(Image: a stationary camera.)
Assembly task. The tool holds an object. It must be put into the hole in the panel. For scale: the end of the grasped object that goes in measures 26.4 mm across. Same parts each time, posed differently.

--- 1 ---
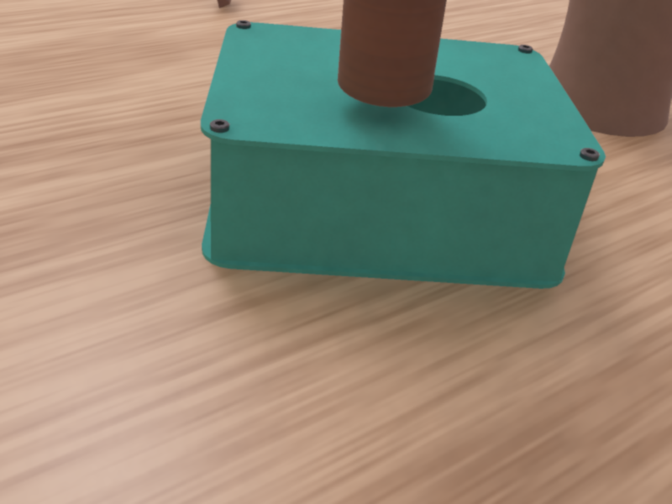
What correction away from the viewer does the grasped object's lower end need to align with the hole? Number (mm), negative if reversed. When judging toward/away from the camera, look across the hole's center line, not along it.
17.1
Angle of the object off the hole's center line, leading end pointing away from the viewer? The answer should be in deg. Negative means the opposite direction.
5

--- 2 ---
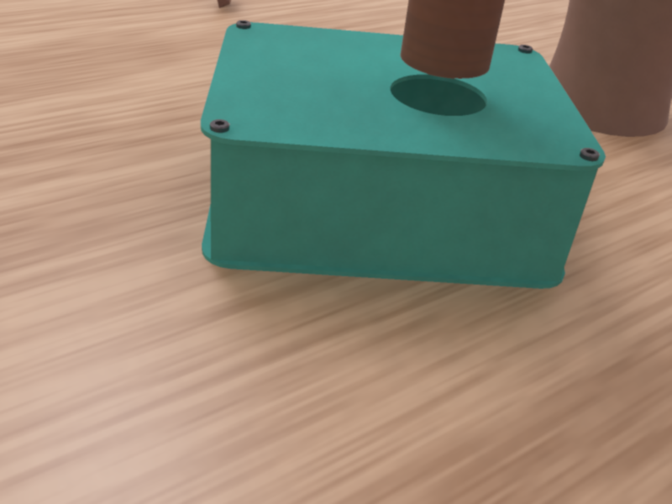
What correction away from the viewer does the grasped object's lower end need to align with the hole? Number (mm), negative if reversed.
0.0
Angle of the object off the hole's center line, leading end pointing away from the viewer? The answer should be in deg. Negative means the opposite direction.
0

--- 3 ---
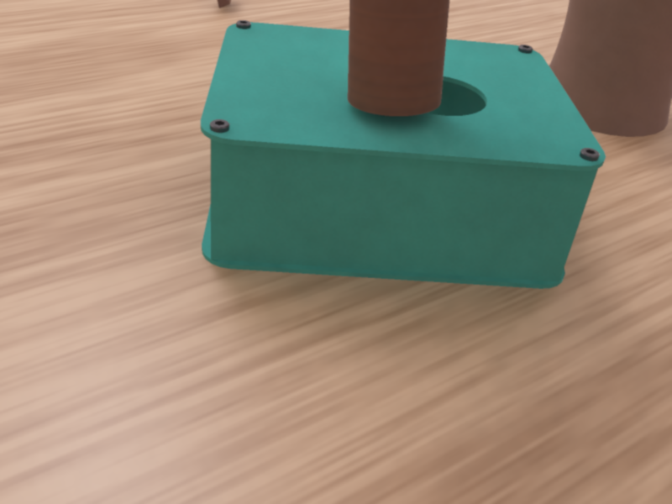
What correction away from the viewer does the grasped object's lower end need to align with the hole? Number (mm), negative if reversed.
15.7
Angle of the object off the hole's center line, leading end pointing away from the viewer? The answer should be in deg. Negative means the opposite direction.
-4

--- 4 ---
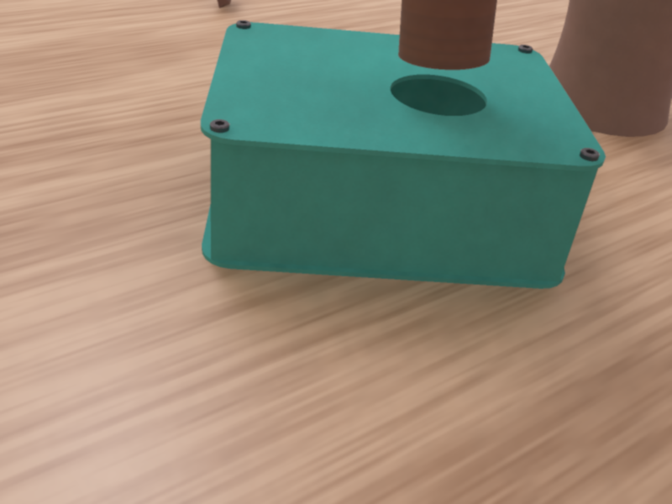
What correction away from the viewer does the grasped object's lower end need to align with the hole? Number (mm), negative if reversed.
2.0
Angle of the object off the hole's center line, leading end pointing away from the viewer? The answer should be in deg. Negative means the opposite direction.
-4

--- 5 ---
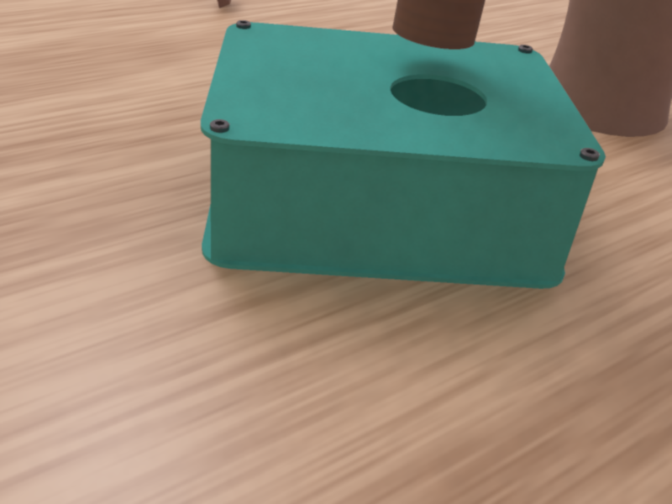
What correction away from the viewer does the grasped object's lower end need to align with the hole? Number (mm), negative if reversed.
-20.0
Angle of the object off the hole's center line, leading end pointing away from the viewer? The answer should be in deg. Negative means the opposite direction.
-3

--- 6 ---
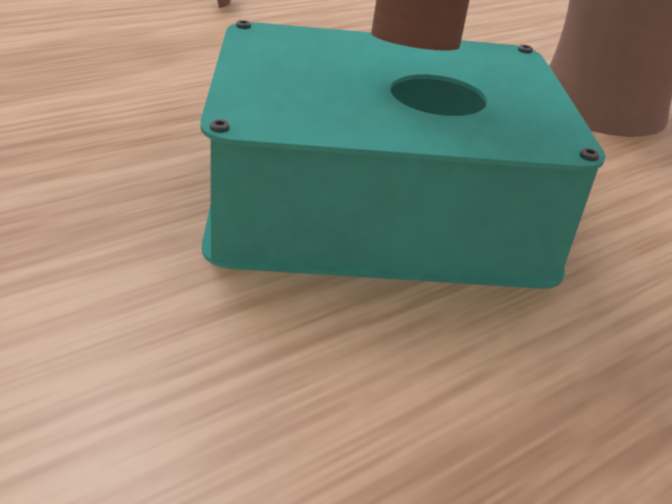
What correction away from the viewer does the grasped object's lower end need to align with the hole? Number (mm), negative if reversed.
-1.9
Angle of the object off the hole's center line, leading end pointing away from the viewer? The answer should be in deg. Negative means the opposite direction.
-10
